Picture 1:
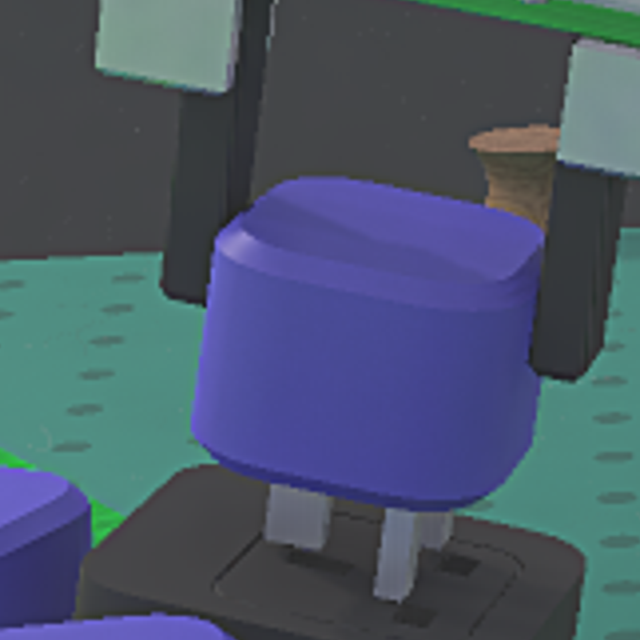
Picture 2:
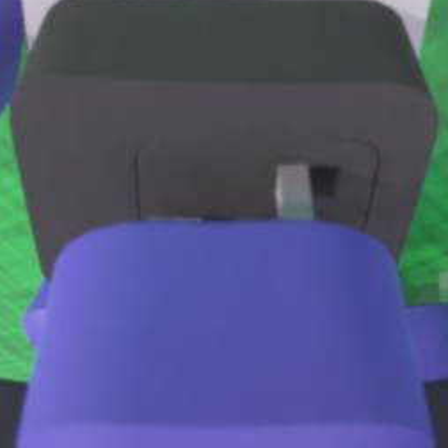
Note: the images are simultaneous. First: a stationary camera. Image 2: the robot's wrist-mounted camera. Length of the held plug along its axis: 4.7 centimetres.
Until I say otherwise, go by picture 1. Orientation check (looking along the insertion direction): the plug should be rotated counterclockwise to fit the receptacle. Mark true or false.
False

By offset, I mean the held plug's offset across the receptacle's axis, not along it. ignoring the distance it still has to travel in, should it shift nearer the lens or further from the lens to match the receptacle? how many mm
nearer the lens, 3.4 mm

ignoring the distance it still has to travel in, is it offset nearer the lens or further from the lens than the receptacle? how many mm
further from the lens, 3.4 mm

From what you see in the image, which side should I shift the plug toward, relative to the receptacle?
The right

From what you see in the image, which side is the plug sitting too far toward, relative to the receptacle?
The left
